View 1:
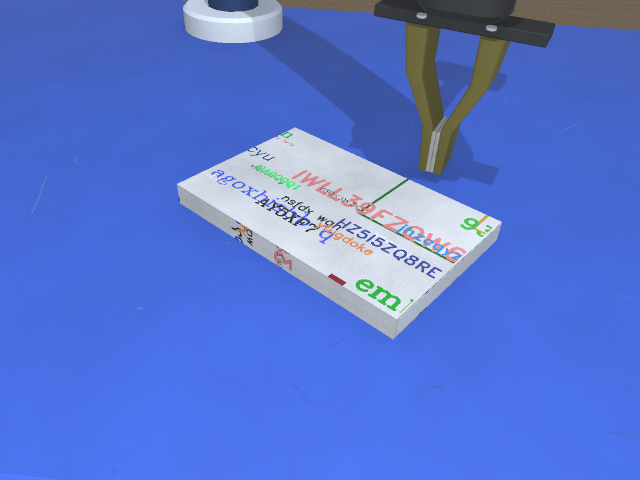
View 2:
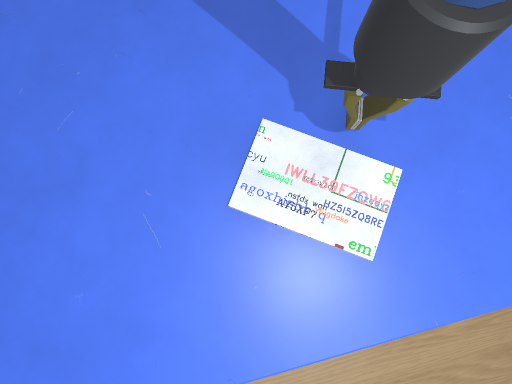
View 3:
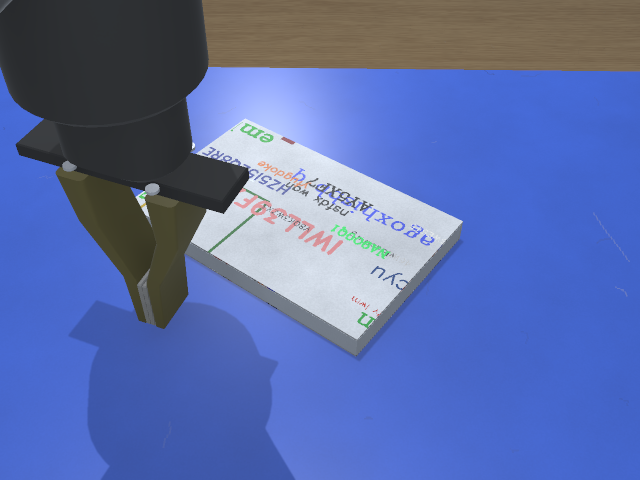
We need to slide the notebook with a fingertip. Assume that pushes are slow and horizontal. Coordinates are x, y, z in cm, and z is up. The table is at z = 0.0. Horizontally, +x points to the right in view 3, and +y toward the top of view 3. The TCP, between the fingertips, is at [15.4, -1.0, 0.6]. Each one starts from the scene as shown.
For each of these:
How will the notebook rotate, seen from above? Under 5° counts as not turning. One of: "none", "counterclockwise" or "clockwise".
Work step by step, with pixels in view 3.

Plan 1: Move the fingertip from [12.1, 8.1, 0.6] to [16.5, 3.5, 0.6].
Center of mass: [293, 221]
Path: [127, 174] to [201, 236]
Looking along the push, its line passes 3.9 cm right of the center of mass.
Pushing on the right turns it counterclockwise.
Answer: counterclockwise

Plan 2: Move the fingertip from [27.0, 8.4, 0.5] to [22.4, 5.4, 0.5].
Center of mass: [293, 221]
Path: [408, 173] to [322, 211]
Looking along the push, its line passes 0.1 cm left of the center of mass.
That leaves almost no lever to turn it.
Answer: none

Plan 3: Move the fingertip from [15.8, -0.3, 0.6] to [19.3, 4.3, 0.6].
Center of mass: [293, 221]
Path: [175, 295] to [258, 225]
Looking along the push, its line passes 1.2 cm left of the center of mass.
Pushing on the left turns it clockwise.
Answer: clockwise
